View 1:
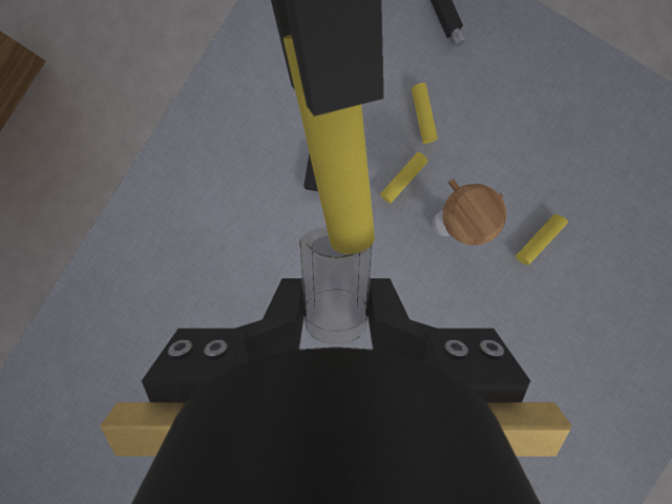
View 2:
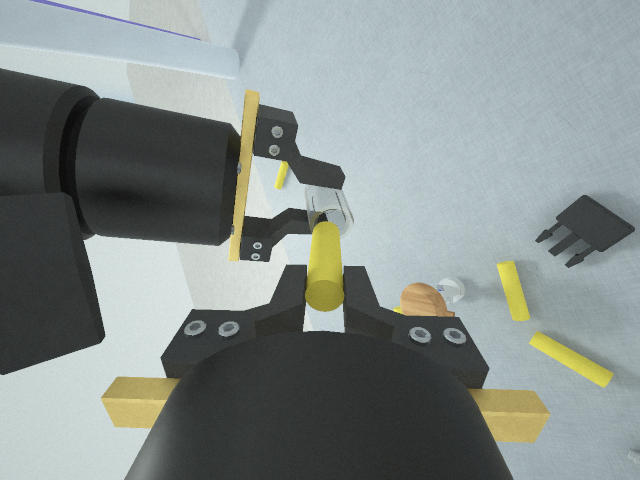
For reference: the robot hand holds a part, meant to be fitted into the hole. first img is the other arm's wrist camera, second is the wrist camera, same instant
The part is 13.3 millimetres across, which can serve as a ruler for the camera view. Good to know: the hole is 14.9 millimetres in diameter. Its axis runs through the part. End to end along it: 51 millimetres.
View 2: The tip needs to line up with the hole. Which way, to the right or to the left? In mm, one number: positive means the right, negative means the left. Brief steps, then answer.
Tip at (326, 233), hole at (331, 224)
Gap along the axis ≈ 1.8 mm
Pushed straight in, it lands at (325, 231)
Its miss has a component of 7.9 px to the left
Scale that way ≈ 2.01 px/mm
Offset = 7.9 / 2.01 = 3.9 mm
So: +3.9
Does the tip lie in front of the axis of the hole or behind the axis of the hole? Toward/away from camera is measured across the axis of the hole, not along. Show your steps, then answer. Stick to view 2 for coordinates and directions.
View 2: tip at (326, 233), hole at (331, 224)
View 1: tip at (352, 238), hole at (336, 241)
Let g be the gap along the axis, d the offset away from view 2's camera, and s the offset to the right in view 2
s ≈ -3.9 mm
In view 2 it looks 3.7 mm out along the axis: 0.59 g + 0.81 d + 0.02 s = 3.7
In view 1 it looks 0.7 mm out along the axis: 0.89 g + 0.21 d + 0.41 s = 0.7
Solving: g = 1.8 mm, d = 3.4 mm
So: behind
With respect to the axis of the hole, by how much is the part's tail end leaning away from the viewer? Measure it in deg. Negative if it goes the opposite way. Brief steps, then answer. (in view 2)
If it were straight, the part would be seen about 38° from end-on
It's seen about 25° from end-on
Its tail end leans 38 - 25 = 13° toward the viewer, so its tip points away from the viewer
So: -13
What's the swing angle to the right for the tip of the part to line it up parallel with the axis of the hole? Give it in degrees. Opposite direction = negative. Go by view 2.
-6
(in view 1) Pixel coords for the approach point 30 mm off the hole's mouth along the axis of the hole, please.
(336, 137)
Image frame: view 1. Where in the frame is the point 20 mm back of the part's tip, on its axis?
(342, 177)
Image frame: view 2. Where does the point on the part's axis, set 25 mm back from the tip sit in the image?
(325, 258)
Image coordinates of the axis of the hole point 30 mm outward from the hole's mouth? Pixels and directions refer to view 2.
(343, 265)
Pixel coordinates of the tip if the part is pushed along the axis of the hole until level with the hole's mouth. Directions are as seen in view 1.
(352, 244)
